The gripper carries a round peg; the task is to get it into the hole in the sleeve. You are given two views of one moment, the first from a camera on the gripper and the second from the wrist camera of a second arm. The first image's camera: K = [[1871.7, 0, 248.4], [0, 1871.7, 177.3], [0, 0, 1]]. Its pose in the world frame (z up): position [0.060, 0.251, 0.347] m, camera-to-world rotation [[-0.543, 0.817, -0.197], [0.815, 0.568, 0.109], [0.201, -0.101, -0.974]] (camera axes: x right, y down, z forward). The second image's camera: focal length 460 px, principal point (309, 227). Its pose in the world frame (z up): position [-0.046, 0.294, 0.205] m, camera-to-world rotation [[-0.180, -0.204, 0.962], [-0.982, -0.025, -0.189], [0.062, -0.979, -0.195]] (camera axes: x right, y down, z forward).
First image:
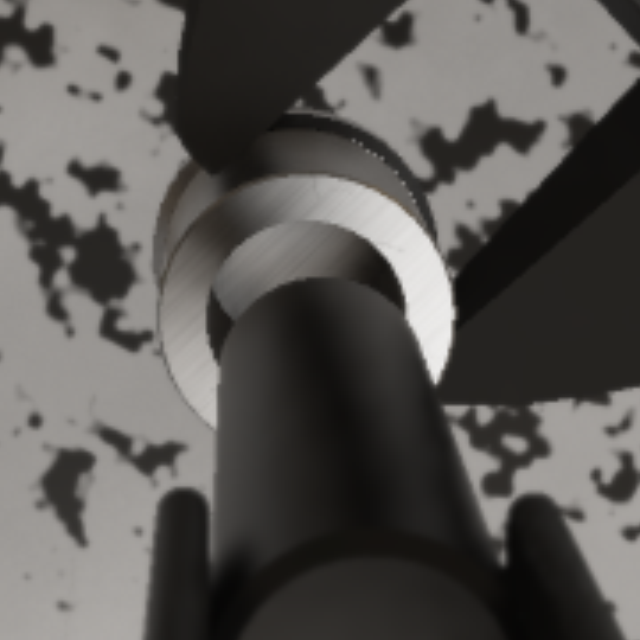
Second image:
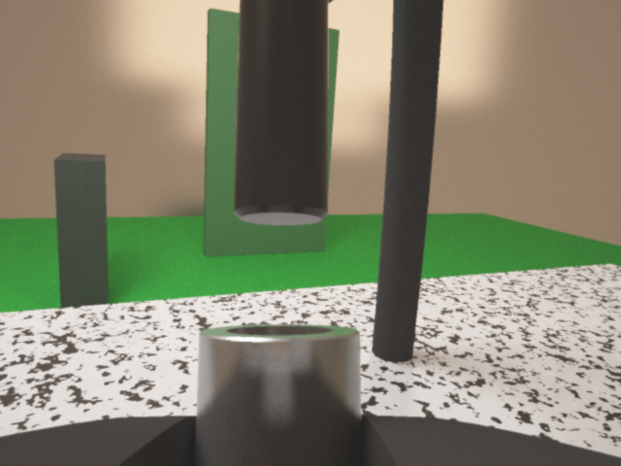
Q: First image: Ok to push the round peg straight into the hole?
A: Yes. It's lined up and straight, so slide it straight in.
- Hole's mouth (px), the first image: (306, 319)
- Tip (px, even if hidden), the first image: (321, 374)
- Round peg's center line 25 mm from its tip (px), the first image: (336, 467)
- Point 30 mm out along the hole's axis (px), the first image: (322, 410)
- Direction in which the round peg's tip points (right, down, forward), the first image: [-0.01, -0.17, 0.99]
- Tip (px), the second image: (280, 219)
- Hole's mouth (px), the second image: (280, 329)
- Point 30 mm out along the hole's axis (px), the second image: (281, 170)
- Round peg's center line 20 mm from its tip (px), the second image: (282, 117)
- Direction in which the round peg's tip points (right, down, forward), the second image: [-0.01, 0.99, -0.13]
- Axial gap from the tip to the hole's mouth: 20.5 mm
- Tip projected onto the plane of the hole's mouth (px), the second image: (280, 330)
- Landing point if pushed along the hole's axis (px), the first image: (310, 316)
